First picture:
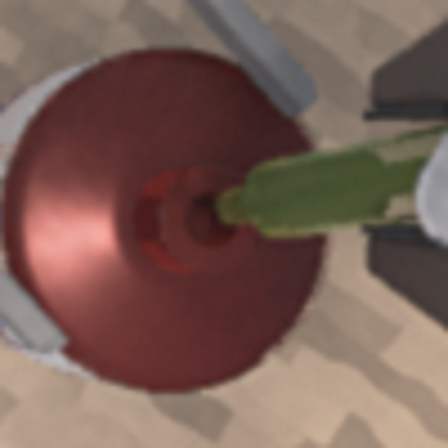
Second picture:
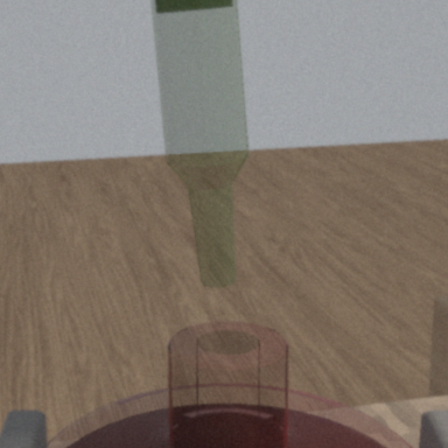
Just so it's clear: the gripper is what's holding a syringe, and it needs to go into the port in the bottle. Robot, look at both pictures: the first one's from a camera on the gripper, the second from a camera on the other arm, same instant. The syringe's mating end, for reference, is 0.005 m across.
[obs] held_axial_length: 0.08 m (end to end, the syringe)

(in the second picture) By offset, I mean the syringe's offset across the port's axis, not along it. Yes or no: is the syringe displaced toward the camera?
Yes
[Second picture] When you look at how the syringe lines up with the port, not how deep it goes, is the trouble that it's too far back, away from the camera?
No
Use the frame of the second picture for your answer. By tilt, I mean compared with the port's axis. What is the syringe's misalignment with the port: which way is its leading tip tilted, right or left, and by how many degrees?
Right, 5 degrees
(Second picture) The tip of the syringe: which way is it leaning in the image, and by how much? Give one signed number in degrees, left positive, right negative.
-5°
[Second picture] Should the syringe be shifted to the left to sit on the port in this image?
No
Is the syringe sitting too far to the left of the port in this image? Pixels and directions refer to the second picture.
Yes
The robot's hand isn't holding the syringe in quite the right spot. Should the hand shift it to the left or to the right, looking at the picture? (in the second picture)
It should shift it to the right.
